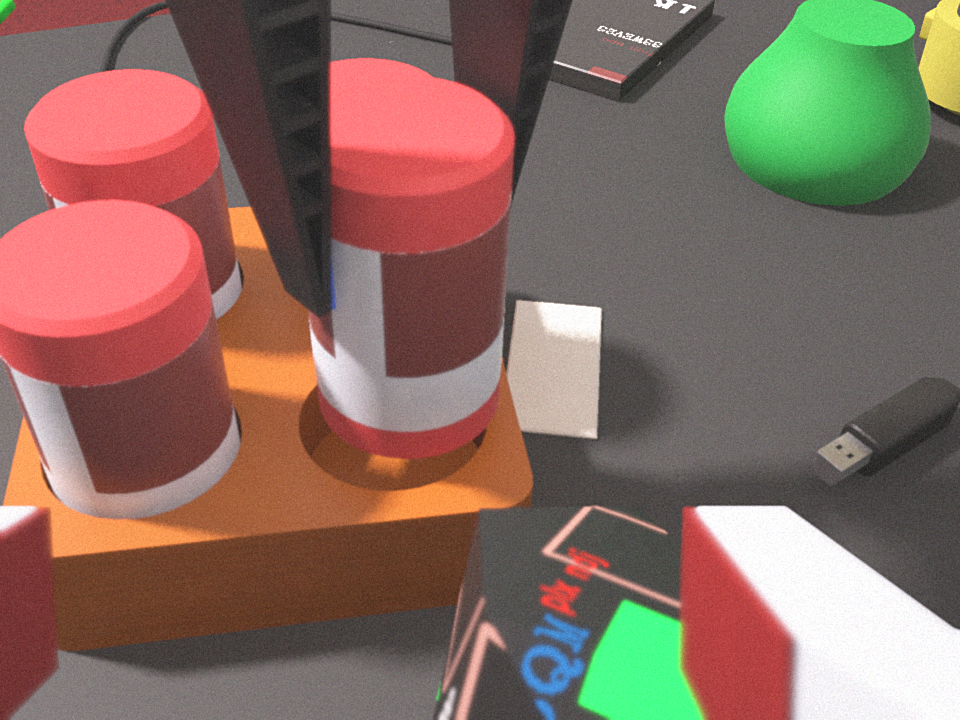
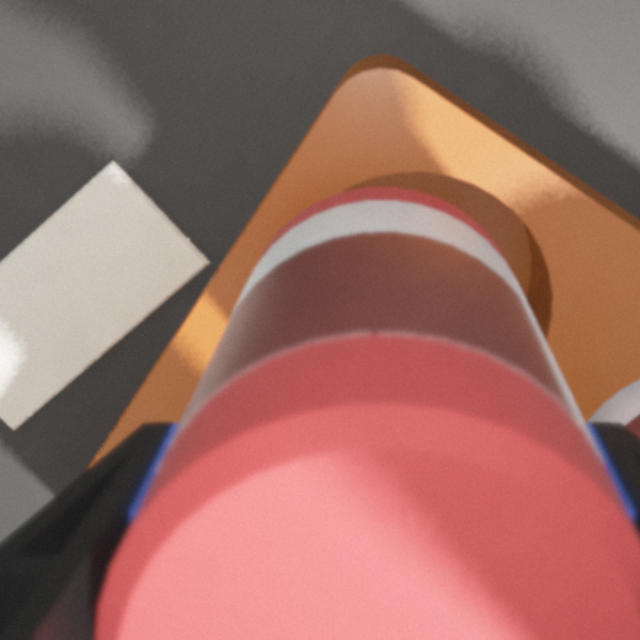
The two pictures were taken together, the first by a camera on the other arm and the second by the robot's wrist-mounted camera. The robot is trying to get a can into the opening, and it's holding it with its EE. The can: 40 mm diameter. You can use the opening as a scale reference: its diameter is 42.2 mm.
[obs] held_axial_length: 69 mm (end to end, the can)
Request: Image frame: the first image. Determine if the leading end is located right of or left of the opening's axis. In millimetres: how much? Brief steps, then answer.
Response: Leading end at (409,397), opening at (393,418)
Gap along the axis ≈ 3.2 mm
Pushed straight in, it lands at (409,407)
Its miss has a component of 16.6 px right
Scale that way ≈ 4.46 px/mm
Offset = 16.6 / 4.46 = 3.7 mm
Final answer: right, 3.7 mm
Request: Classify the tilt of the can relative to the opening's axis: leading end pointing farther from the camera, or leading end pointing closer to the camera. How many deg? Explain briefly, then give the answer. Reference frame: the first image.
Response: Leading end at (409,397)
50 mm back along its center line: (404,212)
If it were straight, that would be at (404,212)
The difference has a component of 0.0 px farther from the camera
At about 3.02 px/mm, that's 0.0 / 3.02 = 0.0 mm
Its tail end leans asin(0.0 / 50) = 0° that way
Final answer: 0°
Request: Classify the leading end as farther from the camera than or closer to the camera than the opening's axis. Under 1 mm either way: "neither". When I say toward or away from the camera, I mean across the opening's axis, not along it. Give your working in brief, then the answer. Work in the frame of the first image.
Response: The first image: leading end at (409,397), opening at (393,418)
The second image: leading end at (382,315), opening at (413,307)
Let g be the gap along the axis, d the offset away from the first image's camera, and s the offset to the right in the first image
s ≈ 3.7 mm
In the first image it looks 4.4 mm out along the axis: 0.69 g + 0.72 d - 0.01 s = 4.4
In the second image it looks -4.8 mm across the axis (right is positive): -0.7 d - 0.71 s = -4.8
Solving: g = 3.2 mm, d = 3.1 mm
Final answer: farther
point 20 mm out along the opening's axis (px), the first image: (390,352)
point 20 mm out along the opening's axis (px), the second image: (419,363)
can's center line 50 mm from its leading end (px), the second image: (382,519)
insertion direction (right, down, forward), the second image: [0.00, -0.23, 0.97]
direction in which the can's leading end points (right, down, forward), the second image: [0.00, -0.23, 0.97]
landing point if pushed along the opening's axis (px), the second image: (382,308)
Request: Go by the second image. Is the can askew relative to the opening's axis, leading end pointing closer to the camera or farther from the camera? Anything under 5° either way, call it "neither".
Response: neither
